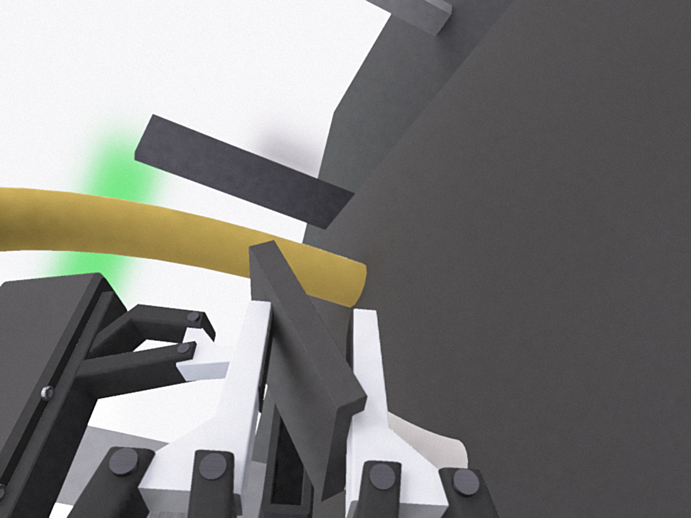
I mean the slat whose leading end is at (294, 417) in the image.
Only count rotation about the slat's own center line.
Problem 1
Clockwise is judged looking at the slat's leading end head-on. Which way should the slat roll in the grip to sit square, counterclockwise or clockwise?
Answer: counterclockwise
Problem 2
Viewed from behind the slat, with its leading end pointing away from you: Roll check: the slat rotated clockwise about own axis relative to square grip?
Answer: no
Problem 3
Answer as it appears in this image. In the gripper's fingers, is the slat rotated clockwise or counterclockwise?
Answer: counterclockwise
